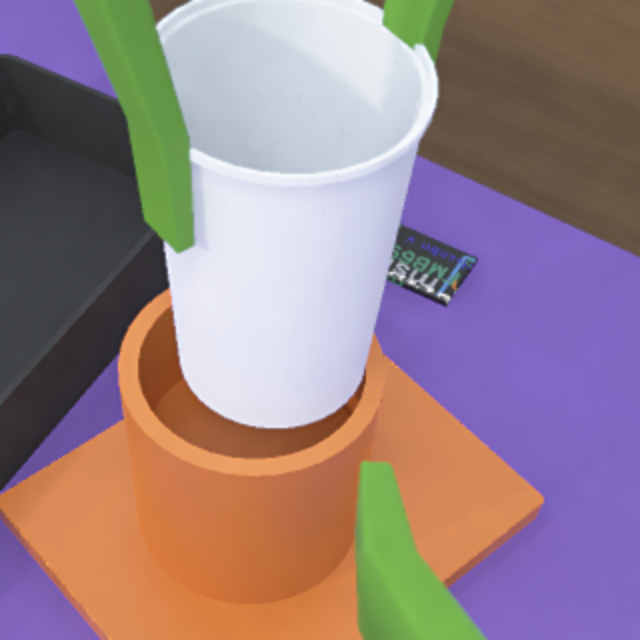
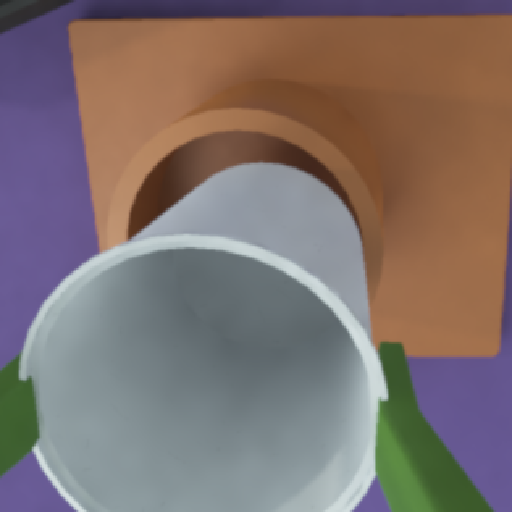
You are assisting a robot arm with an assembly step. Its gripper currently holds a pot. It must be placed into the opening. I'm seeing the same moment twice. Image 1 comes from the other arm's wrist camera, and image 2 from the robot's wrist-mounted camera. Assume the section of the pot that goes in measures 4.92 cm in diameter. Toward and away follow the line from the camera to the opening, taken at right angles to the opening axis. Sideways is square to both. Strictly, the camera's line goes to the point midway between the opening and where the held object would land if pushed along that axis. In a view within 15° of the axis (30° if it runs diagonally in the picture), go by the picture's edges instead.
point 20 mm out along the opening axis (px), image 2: [232, 277]
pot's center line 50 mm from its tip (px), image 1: [280, 208]
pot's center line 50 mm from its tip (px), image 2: [236, 334]
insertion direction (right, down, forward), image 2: [0.03, -0.43, 0.90]
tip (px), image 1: [273, 353]
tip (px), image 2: [266, 261]
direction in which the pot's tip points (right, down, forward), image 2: [0.03, -0.43, 0.90]
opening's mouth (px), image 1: [252, 365]
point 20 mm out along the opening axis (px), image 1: [254, 313]
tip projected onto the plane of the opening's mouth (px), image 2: [267, 258]
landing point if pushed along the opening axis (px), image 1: [272, 358]
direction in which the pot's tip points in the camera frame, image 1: [-0.05, 0.52, 0.85]
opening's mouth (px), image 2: [245, 252]
